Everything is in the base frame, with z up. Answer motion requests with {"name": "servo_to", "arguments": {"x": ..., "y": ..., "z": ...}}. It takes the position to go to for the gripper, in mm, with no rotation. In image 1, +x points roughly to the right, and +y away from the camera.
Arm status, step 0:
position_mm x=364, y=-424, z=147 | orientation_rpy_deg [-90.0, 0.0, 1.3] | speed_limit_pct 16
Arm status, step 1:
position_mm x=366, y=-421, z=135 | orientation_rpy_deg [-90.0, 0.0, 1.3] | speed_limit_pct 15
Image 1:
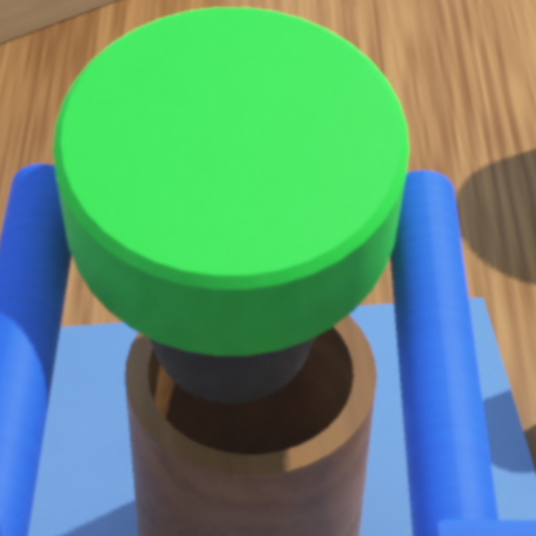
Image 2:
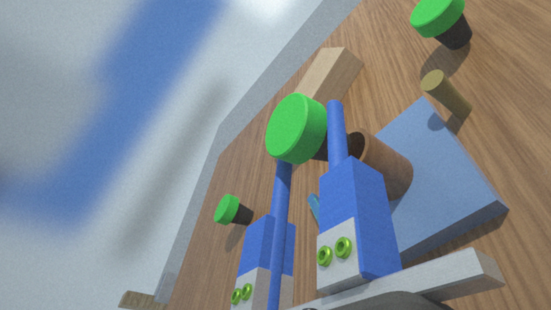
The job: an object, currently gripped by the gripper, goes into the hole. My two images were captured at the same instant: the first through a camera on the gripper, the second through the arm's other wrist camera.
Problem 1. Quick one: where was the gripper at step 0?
x=364, y=-424, z=147

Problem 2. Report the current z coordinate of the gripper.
135 mm

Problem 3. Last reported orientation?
[-90.0, 0.0, 1.3]

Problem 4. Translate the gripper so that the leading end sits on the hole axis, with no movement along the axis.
{"name": "servo_to", "arguments": {"x": 369, "y": -422, "z": 135}}
